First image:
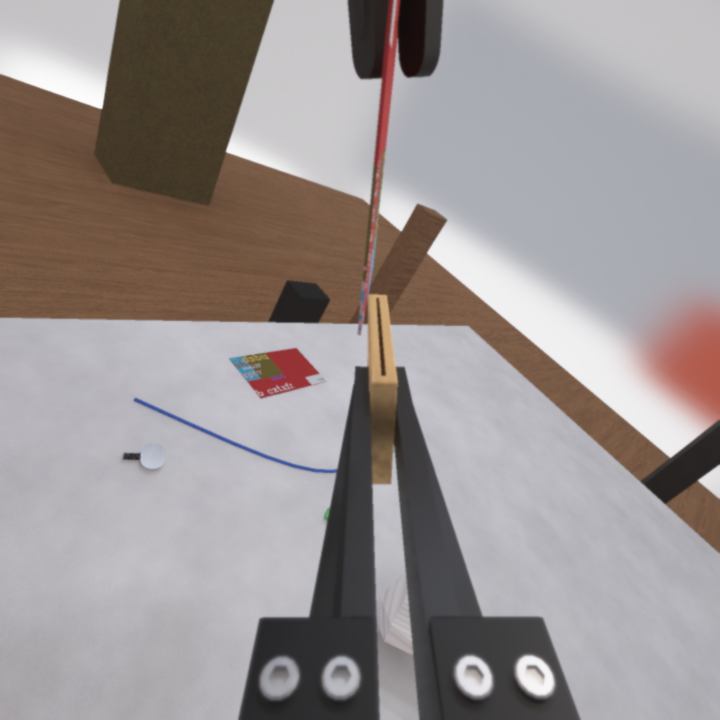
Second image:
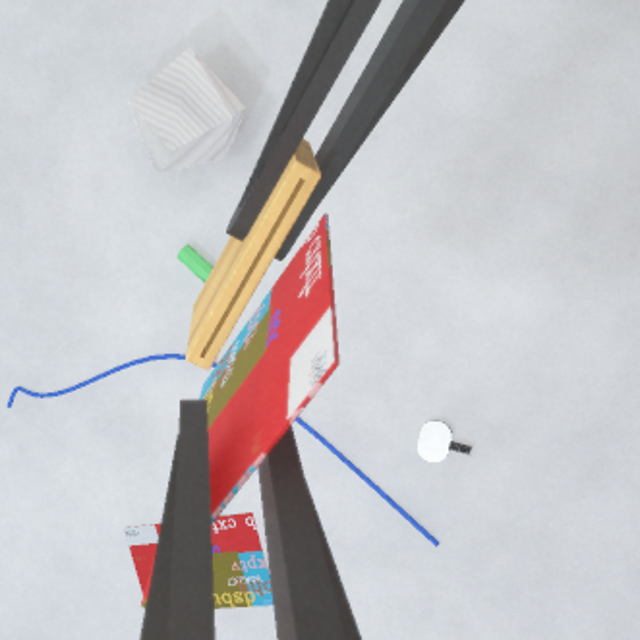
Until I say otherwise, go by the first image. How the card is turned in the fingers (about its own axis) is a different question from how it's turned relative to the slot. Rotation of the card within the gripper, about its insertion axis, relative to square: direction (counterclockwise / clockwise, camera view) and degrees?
clockwise, 32.2°
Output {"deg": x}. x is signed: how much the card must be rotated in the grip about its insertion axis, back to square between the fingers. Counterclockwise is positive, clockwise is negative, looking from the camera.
{"deg": 32.2}
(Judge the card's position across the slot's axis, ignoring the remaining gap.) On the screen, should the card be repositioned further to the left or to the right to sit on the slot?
It should be repositioned further to the right.
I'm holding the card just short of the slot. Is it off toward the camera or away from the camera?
It's off away from the camera.
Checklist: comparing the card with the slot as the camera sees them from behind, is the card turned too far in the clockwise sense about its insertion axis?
Yes
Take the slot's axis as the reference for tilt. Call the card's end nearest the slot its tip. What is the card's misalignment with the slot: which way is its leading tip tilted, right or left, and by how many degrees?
Left, 4.8 degrees
